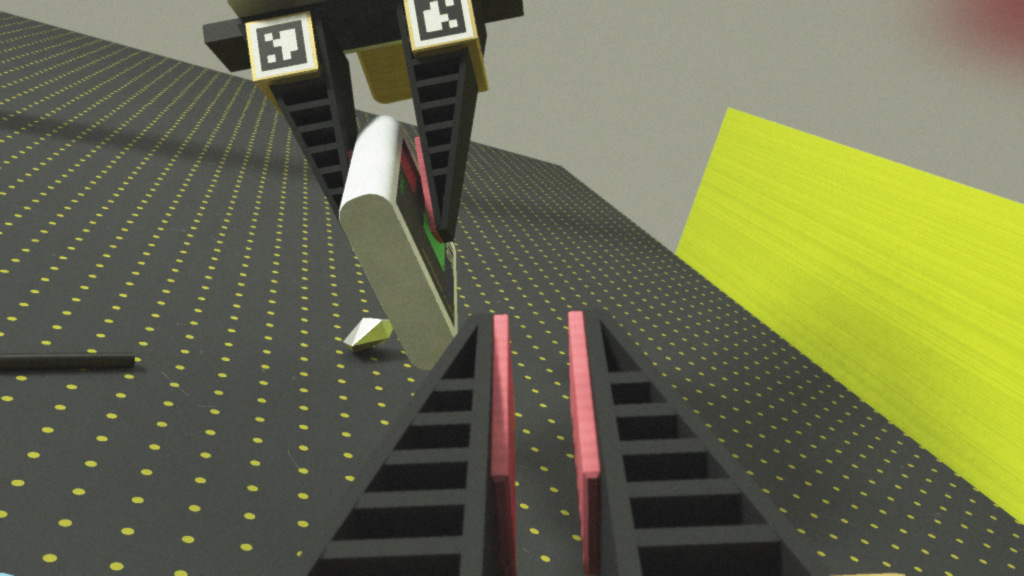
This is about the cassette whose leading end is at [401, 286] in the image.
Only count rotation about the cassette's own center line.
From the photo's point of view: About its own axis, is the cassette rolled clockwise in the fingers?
no
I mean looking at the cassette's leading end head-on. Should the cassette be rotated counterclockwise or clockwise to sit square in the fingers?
clockwise
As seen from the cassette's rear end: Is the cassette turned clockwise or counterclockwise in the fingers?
clockwise
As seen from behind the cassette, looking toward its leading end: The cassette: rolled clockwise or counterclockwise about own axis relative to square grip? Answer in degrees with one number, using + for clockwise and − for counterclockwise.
9.8
